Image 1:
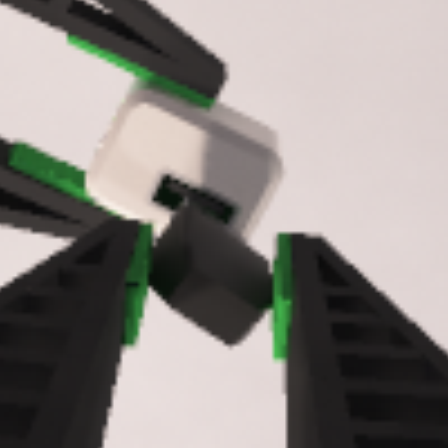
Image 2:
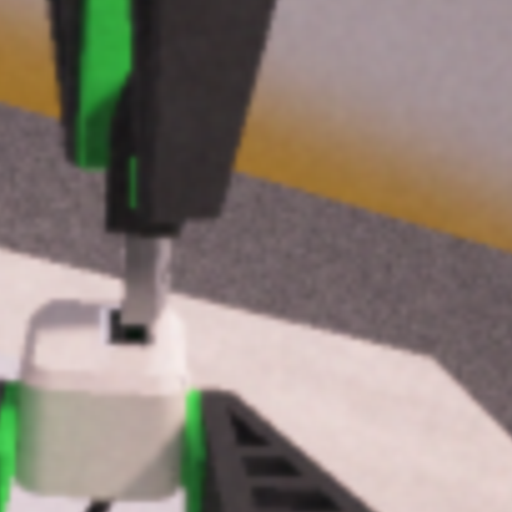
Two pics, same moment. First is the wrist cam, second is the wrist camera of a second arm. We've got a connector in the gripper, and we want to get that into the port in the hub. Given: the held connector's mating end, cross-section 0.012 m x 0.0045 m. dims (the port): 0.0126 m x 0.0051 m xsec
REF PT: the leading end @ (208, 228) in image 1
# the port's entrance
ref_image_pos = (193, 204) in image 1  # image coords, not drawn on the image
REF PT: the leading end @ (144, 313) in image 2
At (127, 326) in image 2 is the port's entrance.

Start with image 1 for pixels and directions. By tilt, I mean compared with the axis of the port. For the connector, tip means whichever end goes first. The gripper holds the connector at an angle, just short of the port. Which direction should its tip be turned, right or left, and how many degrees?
Right, 3 degrees

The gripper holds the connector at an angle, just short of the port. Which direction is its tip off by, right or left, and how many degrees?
Left, 3 degrees

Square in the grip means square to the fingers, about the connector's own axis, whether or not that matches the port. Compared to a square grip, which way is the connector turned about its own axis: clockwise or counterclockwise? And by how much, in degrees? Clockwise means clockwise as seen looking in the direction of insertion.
Clockwise, 32 degrees

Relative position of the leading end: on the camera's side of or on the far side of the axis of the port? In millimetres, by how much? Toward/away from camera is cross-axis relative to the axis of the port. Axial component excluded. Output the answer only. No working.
Far side, 3.4 mm

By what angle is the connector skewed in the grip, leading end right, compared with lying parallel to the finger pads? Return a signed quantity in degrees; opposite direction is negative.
-3

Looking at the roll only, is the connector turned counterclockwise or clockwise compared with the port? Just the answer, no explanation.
Clockwise
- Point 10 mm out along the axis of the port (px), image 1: (190, 224)
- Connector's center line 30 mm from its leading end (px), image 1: (212, 304)
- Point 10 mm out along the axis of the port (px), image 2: (131, 252)
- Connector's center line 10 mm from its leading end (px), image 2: (148, 238)
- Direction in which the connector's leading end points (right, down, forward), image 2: [-0.04, 0.98, 0.21]
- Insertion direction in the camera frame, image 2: [-0.04, 0.96, 0.27]
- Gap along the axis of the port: 0.5 mm
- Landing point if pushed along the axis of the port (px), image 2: (144, 317)
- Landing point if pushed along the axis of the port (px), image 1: (208, 227)

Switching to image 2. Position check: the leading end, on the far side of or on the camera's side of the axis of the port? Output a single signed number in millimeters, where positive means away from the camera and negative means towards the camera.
3.9

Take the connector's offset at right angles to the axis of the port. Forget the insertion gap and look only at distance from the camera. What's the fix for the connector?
Move it toward the camera.
